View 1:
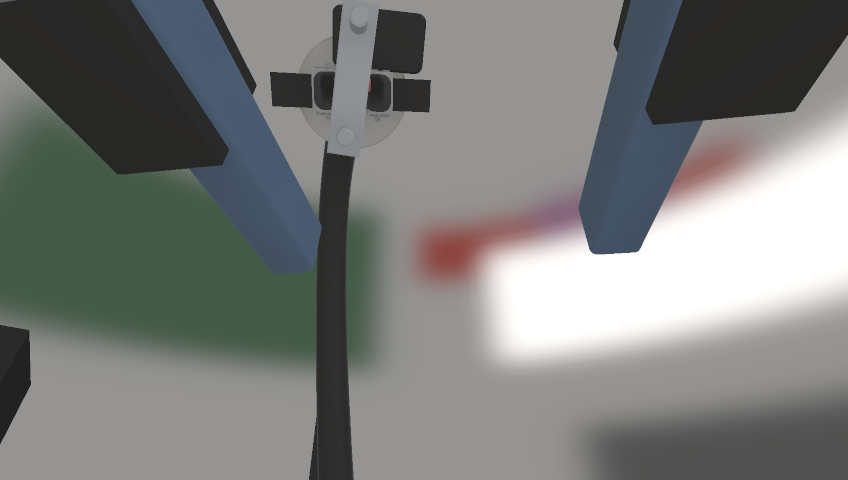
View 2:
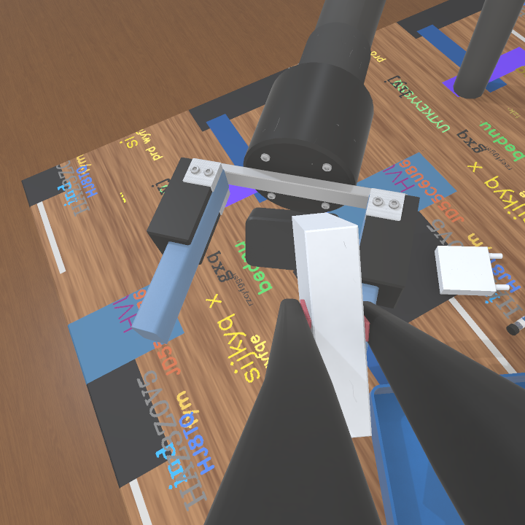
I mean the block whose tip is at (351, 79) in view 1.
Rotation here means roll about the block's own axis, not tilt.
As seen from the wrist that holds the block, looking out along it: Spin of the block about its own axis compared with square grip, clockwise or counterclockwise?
counterclockwise

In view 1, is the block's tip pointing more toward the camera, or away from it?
toward

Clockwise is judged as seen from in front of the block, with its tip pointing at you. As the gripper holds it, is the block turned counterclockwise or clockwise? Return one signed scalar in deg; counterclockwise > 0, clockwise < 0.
-8
